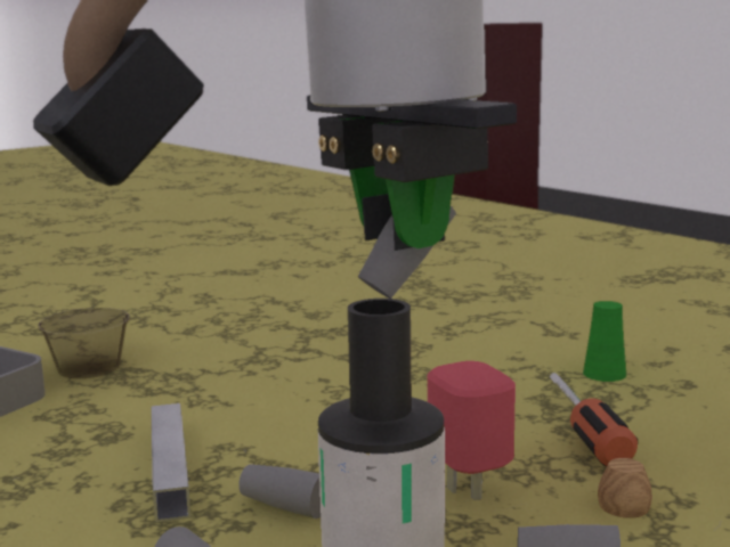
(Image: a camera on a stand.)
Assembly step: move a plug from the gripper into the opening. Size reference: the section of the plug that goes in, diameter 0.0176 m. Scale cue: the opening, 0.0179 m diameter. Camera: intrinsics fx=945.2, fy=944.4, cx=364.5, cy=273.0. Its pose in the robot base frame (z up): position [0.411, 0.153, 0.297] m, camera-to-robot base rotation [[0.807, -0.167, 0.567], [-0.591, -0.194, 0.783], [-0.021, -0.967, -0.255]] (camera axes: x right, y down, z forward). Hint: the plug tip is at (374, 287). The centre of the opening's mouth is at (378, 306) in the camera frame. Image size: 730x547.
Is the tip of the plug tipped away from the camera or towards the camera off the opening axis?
Towards
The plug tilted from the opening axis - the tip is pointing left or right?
Left
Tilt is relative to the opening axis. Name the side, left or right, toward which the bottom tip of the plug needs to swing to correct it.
right
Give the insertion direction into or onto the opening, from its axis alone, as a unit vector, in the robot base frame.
[0.00, 0.00, -1.00]
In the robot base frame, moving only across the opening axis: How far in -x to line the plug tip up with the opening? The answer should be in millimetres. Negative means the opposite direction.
-1.7
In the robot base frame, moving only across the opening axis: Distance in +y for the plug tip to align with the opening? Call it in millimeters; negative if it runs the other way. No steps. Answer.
-0.1
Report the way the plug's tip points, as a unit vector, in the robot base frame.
[-0.64, 0.09, -0.76]
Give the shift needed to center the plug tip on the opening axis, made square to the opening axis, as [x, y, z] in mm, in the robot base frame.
[1.7, -0.1, 0.0]
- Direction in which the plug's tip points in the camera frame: [-0.56, 0.82, -0.10]
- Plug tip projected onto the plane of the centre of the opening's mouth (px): (374, 307)
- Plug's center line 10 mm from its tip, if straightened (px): (373, 259)
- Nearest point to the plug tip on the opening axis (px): (378, 286)
